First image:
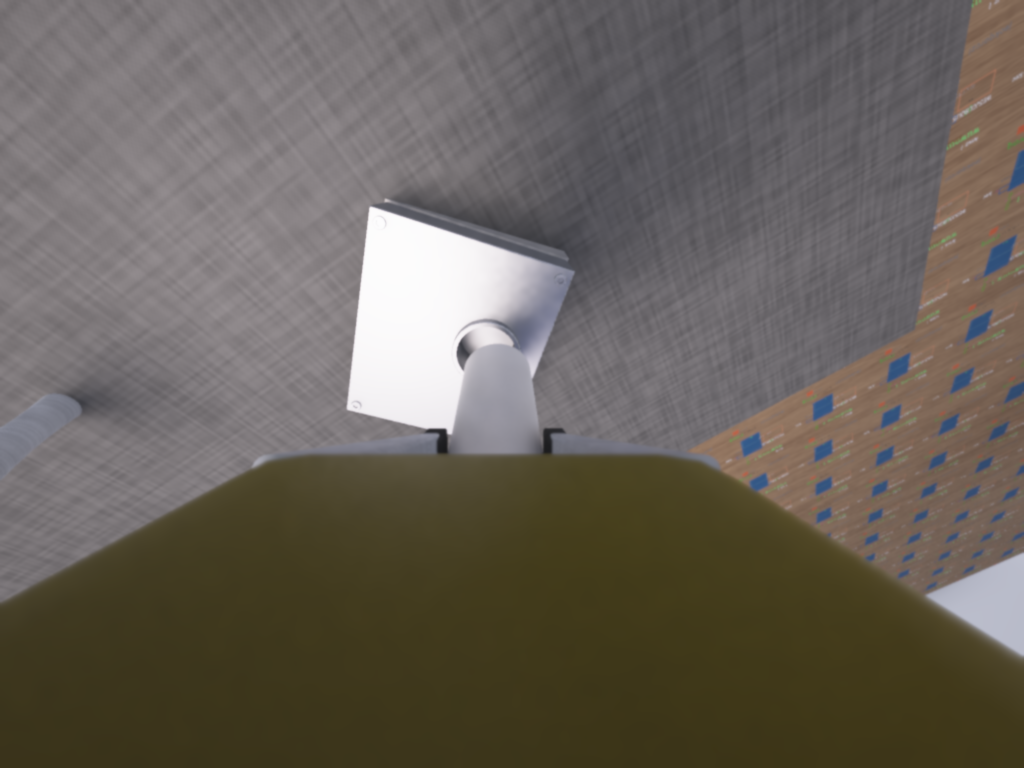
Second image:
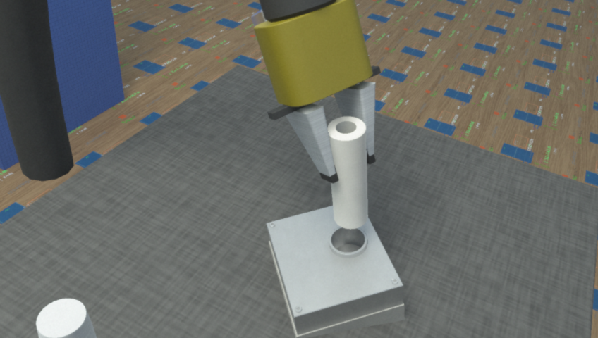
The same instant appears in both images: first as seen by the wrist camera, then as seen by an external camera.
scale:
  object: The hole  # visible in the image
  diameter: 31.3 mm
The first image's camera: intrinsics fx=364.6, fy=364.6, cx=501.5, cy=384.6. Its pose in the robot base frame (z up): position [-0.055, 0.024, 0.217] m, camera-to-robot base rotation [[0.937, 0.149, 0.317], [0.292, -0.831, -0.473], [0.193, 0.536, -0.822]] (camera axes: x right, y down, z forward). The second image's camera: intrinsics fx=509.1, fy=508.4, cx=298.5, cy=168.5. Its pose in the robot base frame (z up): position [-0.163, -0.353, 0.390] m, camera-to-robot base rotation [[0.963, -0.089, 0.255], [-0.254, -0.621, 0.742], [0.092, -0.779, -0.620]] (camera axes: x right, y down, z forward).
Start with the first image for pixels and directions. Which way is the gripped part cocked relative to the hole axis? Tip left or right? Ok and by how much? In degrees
0°

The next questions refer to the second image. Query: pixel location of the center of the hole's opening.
[347, 239]

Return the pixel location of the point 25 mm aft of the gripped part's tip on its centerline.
[349, 196]

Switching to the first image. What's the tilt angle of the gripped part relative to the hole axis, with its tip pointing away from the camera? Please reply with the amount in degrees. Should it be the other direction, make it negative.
0

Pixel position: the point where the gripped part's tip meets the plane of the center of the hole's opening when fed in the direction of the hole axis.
[497, 351]

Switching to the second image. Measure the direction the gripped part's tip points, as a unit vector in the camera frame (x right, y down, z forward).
[0.10, 0.74, 0.66]

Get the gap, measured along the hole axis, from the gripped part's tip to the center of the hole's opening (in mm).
25.2 mm

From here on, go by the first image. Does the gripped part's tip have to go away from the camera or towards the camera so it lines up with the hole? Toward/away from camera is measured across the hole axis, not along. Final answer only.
Away

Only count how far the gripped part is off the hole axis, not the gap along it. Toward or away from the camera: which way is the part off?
Toward the camera

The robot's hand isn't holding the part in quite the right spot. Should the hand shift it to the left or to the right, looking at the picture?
It should shift it to the left.

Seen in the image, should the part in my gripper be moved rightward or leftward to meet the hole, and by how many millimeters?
Leftward, 6.0 mm

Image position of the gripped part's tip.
[497, 374]

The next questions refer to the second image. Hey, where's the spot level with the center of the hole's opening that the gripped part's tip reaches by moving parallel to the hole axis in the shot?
[351, 234]

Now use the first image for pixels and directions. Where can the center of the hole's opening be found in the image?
[486, 355]

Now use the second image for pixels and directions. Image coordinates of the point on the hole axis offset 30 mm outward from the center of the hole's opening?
[346, 217]

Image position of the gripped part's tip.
[350, 216]

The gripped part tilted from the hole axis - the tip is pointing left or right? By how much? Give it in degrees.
0°

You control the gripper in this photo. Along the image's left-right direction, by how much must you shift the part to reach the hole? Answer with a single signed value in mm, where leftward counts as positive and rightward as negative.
+3.9 mm

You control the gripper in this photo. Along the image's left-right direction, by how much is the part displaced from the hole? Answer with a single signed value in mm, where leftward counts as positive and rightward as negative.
-3.9 mm
